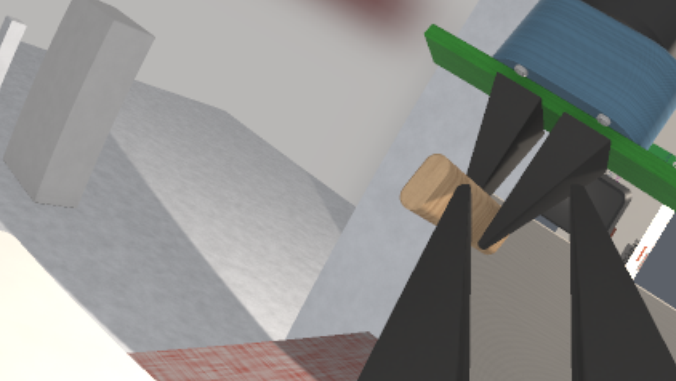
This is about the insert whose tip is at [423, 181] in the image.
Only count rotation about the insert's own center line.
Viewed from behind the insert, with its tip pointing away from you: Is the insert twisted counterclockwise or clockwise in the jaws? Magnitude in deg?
counterclockwise, 5°
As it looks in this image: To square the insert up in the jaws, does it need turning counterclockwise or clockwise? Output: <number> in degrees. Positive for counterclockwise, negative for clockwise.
5
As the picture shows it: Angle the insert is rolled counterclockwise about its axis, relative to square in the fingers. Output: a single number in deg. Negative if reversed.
-5
